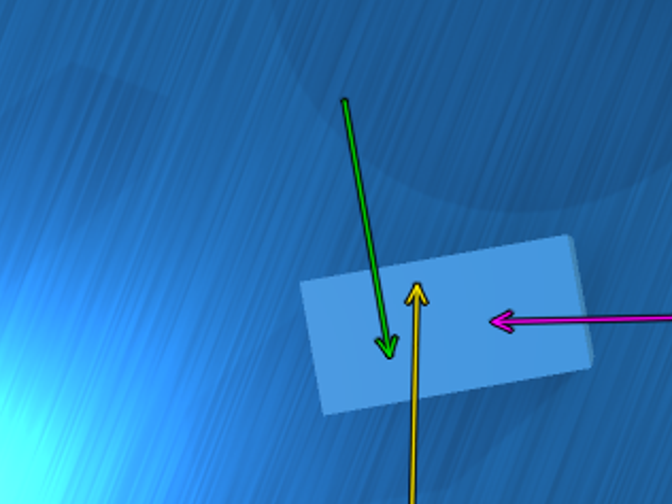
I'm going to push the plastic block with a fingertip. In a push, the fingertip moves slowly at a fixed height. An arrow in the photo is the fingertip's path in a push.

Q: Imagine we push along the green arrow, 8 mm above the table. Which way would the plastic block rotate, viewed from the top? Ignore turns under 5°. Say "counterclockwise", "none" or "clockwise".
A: counterclockwise
